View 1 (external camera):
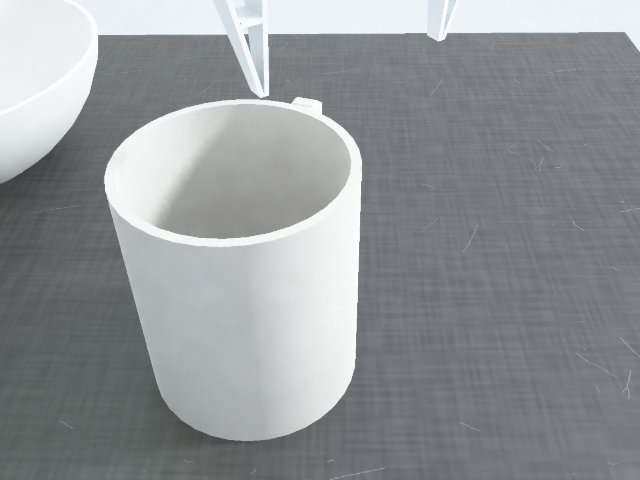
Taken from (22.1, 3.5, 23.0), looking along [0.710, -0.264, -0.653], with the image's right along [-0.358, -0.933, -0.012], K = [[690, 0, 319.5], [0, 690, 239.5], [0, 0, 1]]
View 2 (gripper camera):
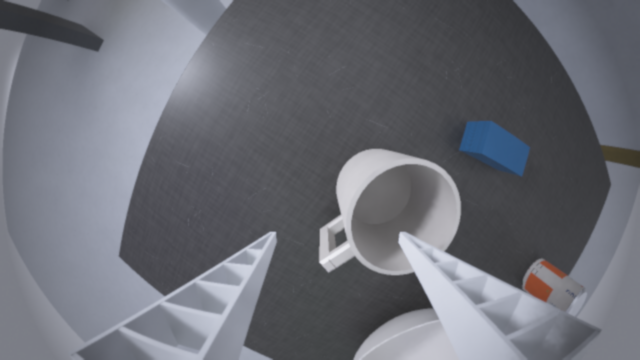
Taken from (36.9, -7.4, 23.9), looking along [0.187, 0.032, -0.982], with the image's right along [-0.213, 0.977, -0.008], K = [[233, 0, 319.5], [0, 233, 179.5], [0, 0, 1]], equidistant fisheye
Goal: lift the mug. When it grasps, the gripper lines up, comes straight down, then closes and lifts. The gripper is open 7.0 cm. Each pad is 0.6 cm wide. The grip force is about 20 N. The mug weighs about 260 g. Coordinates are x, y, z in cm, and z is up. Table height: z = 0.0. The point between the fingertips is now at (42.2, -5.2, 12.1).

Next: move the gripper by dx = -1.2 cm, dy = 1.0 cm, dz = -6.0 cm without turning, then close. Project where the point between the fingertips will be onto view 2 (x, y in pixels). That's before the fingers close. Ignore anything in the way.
(349, 194)

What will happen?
It's held firmly, and lifts cleanly.
